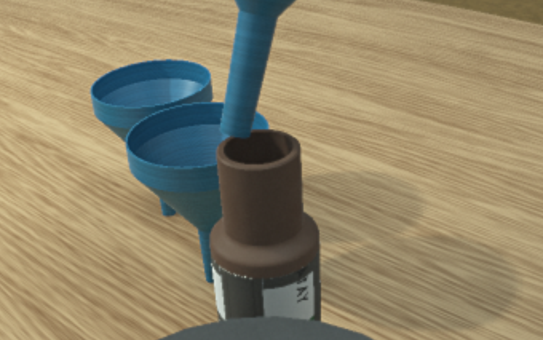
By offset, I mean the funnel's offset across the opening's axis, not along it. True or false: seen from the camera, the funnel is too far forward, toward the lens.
False
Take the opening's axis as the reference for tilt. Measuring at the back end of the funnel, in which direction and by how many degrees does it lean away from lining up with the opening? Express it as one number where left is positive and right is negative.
-16.0°
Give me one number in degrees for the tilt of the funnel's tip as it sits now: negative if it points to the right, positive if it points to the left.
+16.0°
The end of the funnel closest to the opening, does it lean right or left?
It leans left.
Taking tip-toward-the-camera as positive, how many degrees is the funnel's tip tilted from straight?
12.2 degrees
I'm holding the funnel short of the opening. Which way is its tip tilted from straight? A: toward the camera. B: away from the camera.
A
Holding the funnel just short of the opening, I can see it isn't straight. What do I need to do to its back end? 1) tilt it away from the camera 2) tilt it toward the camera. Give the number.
2
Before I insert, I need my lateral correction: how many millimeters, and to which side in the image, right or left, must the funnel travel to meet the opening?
5.0 mm, right
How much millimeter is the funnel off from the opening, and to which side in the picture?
5.0 mm to the left
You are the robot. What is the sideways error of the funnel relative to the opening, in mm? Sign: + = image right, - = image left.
-5.0 mm
